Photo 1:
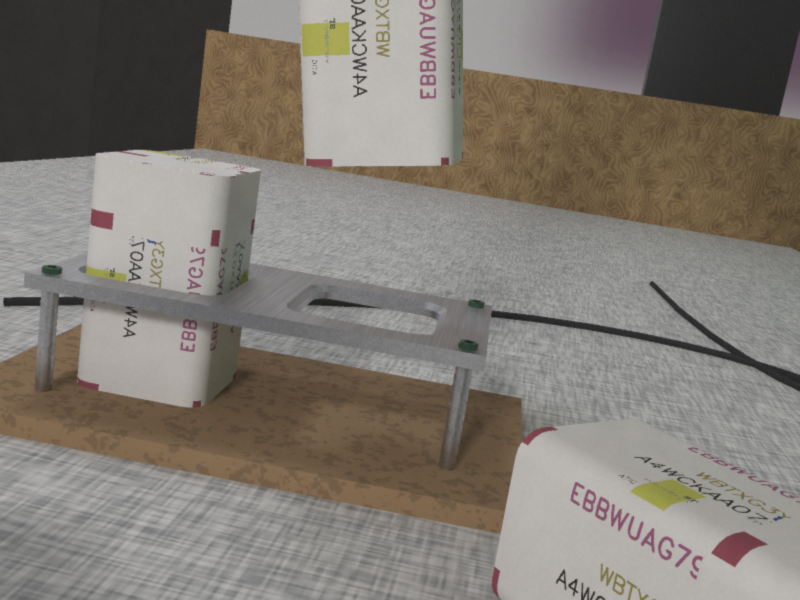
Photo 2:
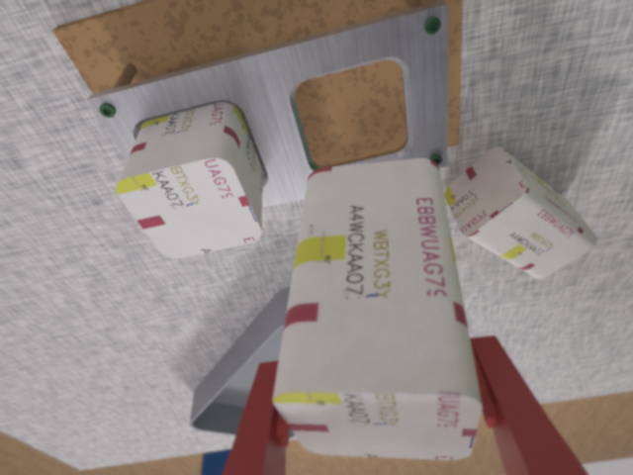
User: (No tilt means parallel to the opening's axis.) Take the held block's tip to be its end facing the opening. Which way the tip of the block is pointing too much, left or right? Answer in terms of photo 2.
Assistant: It points too much to the right.
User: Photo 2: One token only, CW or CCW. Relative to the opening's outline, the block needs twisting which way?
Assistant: CCW
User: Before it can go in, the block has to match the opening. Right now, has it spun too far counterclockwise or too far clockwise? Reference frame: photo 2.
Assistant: clockwise
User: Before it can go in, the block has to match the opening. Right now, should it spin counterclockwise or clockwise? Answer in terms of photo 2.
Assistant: counterclockwise
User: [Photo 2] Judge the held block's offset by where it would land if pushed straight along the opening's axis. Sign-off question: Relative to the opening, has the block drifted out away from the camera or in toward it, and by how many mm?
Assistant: Out away from the camera, 8.1 mm
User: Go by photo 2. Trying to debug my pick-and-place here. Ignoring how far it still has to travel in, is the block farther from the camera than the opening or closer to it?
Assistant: Farther
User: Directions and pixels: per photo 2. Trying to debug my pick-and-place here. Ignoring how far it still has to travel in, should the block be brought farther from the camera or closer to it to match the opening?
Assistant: Closer
